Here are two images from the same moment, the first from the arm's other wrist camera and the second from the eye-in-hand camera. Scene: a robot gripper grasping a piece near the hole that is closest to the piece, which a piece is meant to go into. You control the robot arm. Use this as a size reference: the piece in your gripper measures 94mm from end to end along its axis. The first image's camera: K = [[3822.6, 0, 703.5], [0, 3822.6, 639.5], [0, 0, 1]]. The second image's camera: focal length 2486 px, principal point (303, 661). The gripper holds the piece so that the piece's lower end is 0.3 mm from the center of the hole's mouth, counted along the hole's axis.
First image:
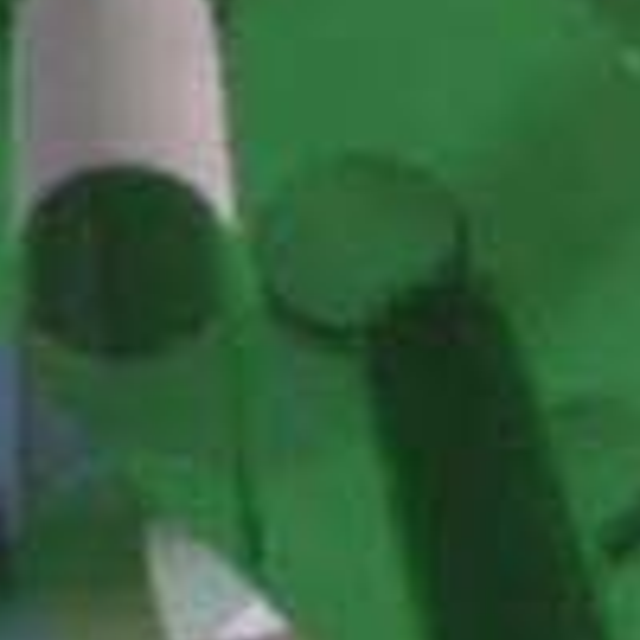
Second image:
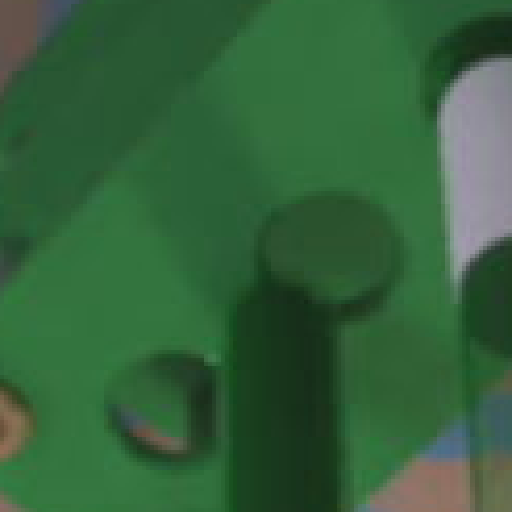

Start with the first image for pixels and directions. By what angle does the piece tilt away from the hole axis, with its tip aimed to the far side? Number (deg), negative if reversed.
1
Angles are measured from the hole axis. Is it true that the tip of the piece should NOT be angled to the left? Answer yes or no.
yes
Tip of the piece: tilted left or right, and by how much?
Left by 2°
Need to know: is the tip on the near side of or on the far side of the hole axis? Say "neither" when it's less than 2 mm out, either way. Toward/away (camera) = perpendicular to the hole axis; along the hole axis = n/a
Far side
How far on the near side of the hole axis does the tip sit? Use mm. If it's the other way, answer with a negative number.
-5.2
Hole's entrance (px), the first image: (356, 254)
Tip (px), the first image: (438, 338)
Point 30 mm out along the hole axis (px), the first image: (405, 566)
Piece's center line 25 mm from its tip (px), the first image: (505, 585)
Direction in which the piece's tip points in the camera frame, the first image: [-0.18, -0.51, 0.84]
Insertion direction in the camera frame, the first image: [-0.15, -0.53, 0.84]
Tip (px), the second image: (279, 317)
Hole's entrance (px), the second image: (331, 258)
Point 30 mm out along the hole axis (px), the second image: (334, 494)
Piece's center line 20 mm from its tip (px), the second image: (284, 475)
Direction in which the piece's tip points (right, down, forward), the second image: [-0.02, -0.65, 0.76]
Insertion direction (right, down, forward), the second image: [0.00, -0.63, 0.78]
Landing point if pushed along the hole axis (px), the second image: (279, 315)
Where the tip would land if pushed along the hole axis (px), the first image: (438, 335)
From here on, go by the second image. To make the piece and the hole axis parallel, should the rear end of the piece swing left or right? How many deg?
Left, 2°
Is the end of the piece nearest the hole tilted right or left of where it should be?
left
